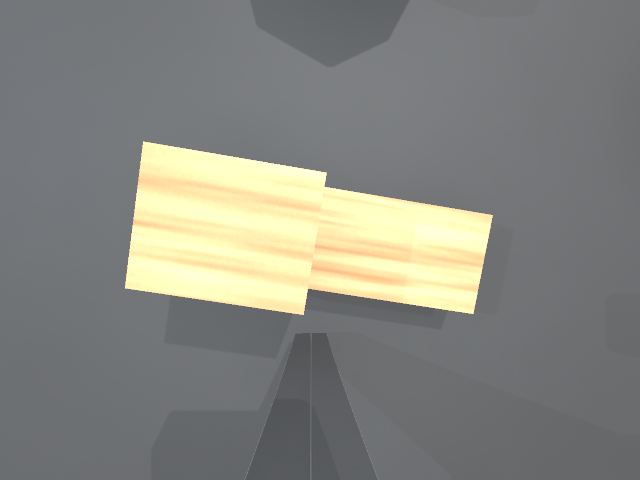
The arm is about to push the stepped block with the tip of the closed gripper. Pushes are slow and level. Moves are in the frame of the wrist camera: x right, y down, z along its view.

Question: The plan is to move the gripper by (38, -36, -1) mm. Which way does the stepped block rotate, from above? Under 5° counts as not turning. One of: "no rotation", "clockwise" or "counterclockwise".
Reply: counterclockwise

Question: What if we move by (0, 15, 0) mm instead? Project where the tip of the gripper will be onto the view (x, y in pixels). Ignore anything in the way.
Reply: (310, 382)

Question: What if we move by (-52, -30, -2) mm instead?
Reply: (179, 271)
